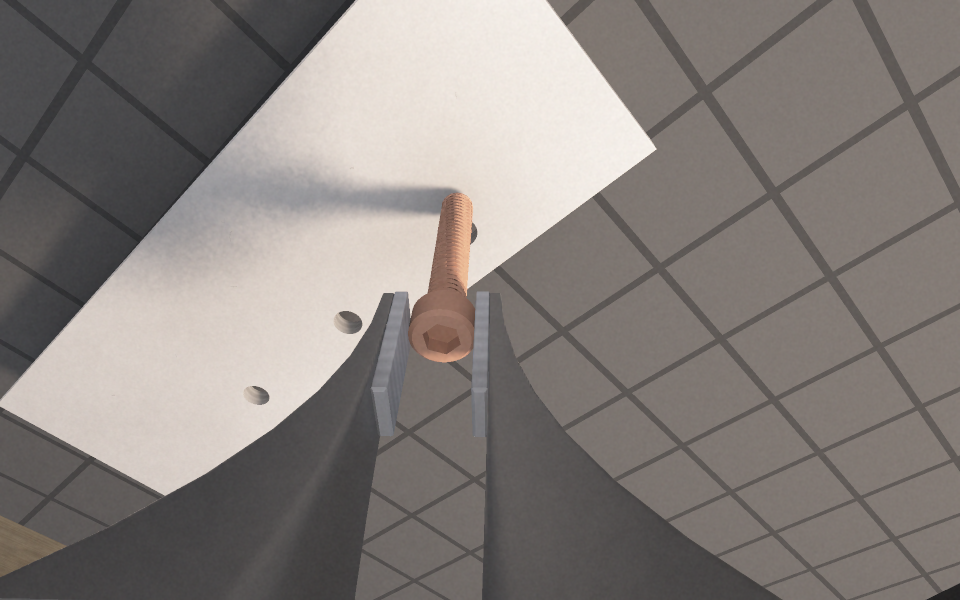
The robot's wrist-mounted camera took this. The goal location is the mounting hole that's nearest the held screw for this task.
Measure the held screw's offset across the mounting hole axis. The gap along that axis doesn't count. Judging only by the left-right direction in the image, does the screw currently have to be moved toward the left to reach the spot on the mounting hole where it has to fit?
No
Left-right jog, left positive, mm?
-1.7 mm
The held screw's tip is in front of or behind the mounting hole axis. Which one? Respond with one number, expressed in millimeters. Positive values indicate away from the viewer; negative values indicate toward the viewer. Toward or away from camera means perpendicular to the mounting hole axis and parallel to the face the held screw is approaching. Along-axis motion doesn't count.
-8.7
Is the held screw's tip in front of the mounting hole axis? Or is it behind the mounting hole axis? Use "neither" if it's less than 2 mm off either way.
In front
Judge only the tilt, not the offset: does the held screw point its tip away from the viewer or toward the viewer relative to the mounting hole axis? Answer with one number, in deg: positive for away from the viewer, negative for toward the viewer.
-1
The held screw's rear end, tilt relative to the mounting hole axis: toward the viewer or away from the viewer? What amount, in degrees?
Away, 1 degree
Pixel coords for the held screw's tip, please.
(457, 206)
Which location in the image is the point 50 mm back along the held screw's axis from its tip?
(442, 329)
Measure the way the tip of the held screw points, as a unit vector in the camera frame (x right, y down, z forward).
[0.03, -0.59, 0.81]
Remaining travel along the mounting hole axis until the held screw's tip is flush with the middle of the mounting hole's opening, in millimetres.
2.5 mm
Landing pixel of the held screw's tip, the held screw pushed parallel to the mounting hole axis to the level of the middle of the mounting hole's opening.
(458, 201)
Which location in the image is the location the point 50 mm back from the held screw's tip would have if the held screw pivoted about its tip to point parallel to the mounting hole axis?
(442, 327)
